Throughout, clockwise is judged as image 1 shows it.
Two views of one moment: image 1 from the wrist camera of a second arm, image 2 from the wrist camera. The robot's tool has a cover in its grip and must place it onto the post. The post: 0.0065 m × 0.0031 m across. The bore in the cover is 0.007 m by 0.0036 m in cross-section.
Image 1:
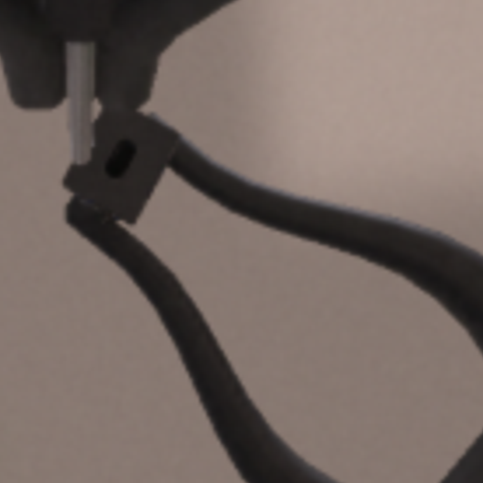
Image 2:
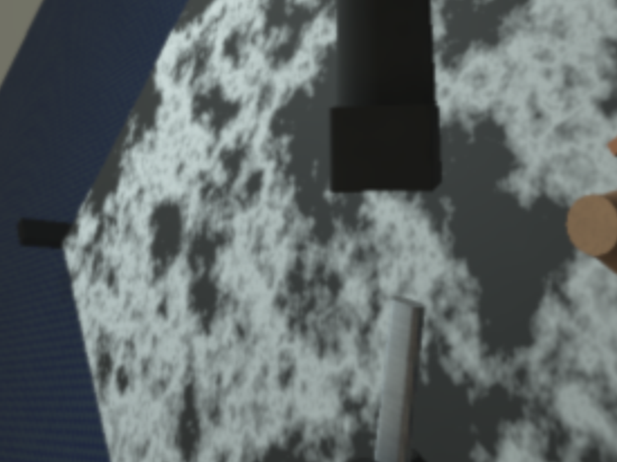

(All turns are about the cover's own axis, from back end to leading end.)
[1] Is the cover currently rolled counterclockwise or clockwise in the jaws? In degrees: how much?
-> Counterclockwise, 10 degrees
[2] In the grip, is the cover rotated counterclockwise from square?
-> Yes
